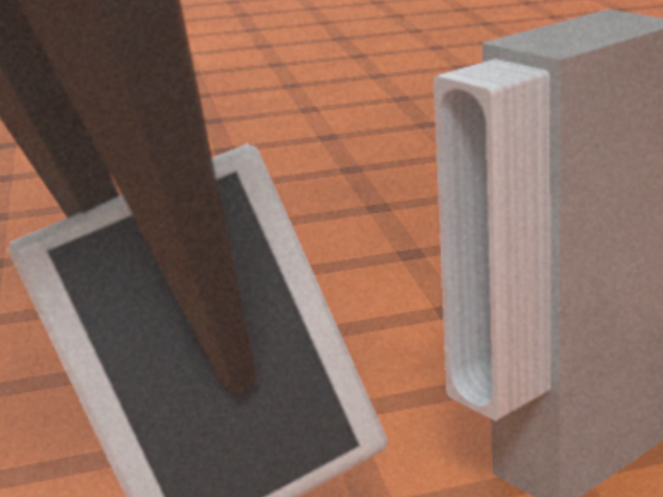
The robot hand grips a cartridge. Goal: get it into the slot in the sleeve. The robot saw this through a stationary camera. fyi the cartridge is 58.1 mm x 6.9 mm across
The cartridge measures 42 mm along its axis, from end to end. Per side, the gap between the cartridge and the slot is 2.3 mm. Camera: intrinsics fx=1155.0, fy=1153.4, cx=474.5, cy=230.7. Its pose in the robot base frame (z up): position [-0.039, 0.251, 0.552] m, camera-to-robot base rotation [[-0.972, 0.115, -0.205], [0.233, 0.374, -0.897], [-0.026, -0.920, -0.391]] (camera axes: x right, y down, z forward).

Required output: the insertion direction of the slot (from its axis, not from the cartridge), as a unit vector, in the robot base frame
[-0.85, -0.52, 0.00]

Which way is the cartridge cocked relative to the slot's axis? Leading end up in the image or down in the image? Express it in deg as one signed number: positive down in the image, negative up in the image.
-3

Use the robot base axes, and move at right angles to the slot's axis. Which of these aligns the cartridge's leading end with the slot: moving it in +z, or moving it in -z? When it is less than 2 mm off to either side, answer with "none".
none

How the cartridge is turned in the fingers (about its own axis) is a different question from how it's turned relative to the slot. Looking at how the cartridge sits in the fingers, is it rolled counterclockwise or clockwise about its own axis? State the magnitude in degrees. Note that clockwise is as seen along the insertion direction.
counterclockwise, 29°

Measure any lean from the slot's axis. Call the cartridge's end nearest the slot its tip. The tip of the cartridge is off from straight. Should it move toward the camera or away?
away

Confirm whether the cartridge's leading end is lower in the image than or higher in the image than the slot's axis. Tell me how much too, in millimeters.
higher, 3.2 mm

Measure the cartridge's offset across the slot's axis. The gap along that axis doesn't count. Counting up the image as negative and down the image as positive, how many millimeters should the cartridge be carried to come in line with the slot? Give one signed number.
+3.2 mm

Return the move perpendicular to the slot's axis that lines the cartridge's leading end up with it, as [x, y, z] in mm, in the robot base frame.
[-4.2, 6.9, 1.1]

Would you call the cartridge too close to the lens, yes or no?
No

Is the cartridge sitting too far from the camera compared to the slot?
Yes

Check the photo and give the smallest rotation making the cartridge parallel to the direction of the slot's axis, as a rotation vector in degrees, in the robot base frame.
[6, -10, 14]

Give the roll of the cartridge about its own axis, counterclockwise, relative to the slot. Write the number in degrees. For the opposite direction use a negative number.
25
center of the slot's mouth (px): x=467, y=255
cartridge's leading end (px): x=320, y=297
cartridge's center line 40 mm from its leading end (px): x=98, y=404
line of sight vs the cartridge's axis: 77°
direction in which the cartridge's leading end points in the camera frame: [0.84, -0.40, 0.36]

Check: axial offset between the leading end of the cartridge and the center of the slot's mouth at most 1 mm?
no
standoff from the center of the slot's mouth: 27.6 mm
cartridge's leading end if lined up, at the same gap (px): x=349, y=305
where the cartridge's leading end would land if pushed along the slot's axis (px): x=437, y=249
